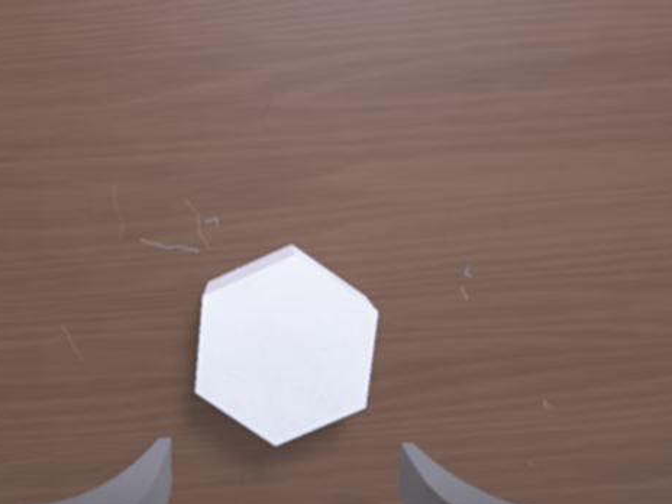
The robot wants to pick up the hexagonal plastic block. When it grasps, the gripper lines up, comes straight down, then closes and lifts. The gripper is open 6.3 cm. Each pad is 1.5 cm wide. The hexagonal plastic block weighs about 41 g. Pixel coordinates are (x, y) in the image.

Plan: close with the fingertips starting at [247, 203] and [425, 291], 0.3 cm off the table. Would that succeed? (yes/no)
no
